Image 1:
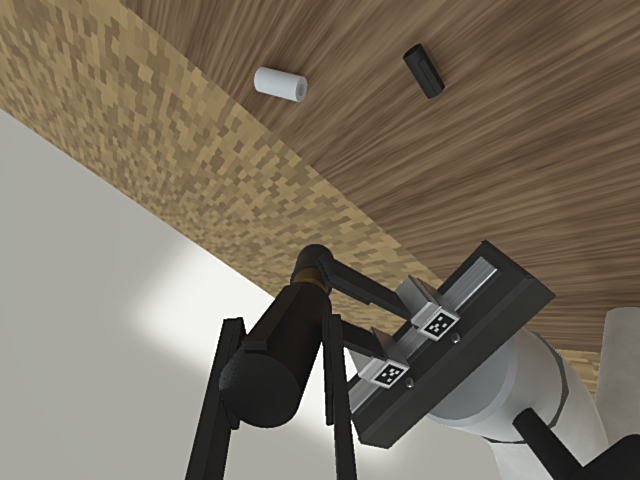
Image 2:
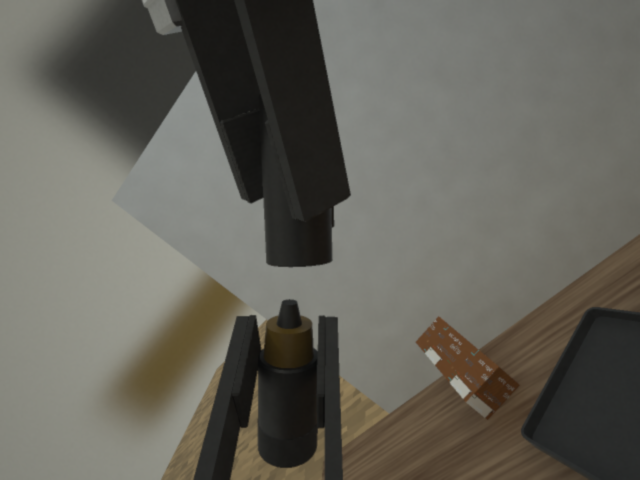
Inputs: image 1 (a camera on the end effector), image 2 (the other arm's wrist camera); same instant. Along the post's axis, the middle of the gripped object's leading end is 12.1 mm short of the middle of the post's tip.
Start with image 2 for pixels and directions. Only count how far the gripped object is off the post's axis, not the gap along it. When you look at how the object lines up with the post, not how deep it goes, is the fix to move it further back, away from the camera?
No
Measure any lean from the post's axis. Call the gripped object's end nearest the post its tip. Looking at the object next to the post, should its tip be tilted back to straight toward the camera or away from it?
Its tip should be tilted back away from the camera.
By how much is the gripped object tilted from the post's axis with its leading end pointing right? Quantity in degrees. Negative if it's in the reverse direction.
3
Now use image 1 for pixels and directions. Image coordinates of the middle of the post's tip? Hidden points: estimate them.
(307, 301)
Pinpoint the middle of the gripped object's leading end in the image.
(304, 306)
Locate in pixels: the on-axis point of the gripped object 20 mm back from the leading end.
(290, 333)
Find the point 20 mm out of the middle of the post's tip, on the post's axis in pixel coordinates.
(302, 326)
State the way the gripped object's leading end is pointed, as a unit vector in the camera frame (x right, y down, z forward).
[0.18, -0.24, 0.95]
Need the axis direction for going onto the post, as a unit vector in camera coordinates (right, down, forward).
[0.05, -0.26, 0.96]
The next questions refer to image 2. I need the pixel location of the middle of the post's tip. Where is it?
(289, 302)
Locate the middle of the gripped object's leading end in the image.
(299, 262)
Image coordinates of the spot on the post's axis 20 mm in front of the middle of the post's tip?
(290, 237)
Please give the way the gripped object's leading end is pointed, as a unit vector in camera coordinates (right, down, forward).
[0.03, 1.00, 0.09]
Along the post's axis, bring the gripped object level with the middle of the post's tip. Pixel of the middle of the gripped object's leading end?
(298, 300)
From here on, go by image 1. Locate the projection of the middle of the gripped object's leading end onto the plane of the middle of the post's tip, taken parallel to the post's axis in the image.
(307, 293)
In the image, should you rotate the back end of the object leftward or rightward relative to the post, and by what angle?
Rightward, 8°
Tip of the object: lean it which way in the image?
Left
